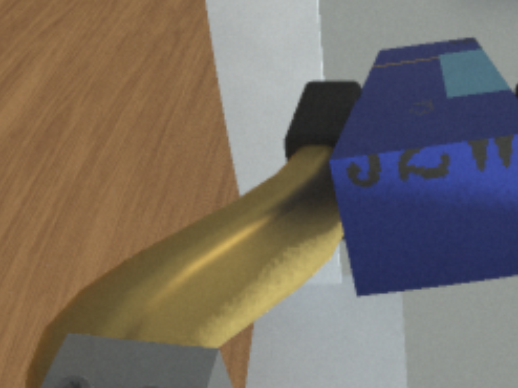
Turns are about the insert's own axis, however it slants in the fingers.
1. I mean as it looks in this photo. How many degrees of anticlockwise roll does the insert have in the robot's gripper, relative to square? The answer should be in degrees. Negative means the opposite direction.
+8
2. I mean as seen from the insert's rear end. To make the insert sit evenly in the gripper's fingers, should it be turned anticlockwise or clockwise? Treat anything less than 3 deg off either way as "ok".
clockwise
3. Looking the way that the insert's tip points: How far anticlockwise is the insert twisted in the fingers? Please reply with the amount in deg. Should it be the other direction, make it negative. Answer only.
+8
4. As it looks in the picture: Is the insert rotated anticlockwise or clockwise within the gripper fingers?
anticlockwise
